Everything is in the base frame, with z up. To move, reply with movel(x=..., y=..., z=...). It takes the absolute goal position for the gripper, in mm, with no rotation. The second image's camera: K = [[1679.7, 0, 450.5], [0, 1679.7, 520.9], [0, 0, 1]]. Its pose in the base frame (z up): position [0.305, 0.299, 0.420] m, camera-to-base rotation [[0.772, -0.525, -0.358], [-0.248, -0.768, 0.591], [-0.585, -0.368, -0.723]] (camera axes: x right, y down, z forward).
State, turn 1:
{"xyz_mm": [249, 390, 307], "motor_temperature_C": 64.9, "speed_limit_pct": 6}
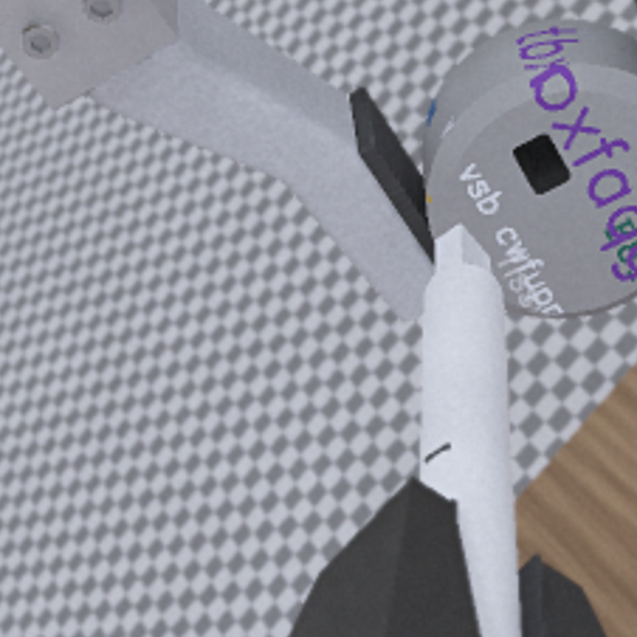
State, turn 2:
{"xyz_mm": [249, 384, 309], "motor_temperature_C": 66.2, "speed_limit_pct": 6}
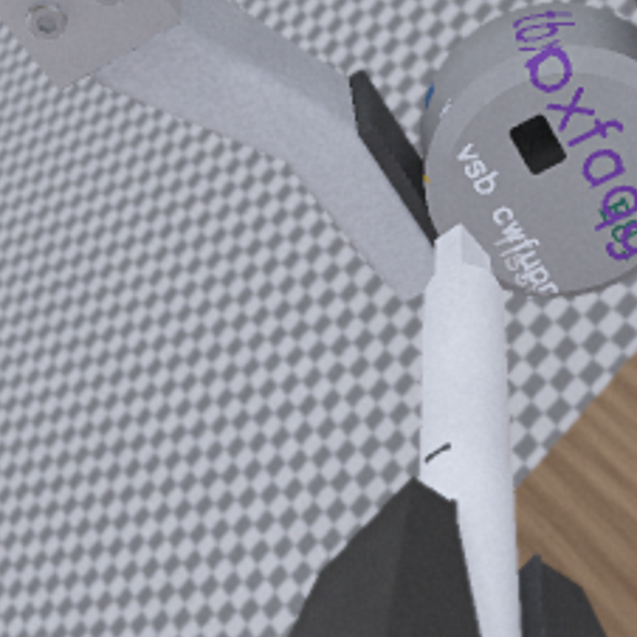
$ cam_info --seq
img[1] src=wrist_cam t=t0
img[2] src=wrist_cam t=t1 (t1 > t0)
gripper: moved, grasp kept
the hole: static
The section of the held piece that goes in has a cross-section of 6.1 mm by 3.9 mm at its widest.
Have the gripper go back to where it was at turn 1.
movel(x=249, y=390, z=307)
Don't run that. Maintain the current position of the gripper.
movel(x=249, y=384, z=309)
